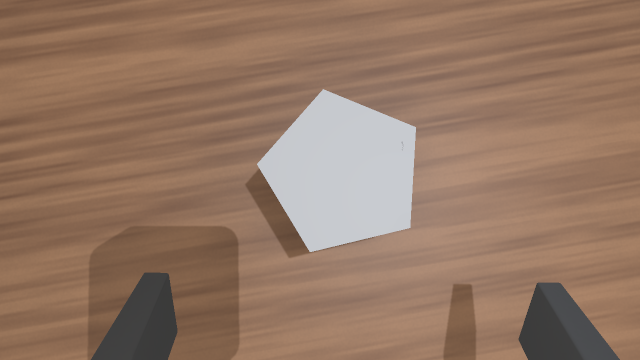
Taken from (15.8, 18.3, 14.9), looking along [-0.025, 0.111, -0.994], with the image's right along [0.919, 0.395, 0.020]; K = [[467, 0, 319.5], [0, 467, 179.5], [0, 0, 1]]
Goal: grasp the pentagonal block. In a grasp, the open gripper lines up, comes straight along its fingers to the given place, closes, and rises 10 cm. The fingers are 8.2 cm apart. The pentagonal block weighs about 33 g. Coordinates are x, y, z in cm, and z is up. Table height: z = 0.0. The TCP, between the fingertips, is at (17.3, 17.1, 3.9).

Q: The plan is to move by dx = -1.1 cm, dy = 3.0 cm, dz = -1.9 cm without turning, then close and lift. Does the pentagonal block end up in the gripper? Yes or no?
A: Yes

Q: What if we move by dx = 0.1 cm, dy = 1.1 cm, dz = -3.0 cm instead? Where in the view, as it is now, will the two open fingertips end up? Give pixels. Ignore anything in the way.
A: (220, 255) and (495, 262)

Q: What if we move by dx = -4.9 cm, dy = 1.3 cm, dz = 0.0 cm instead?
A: (10, 168) and (357, 177)
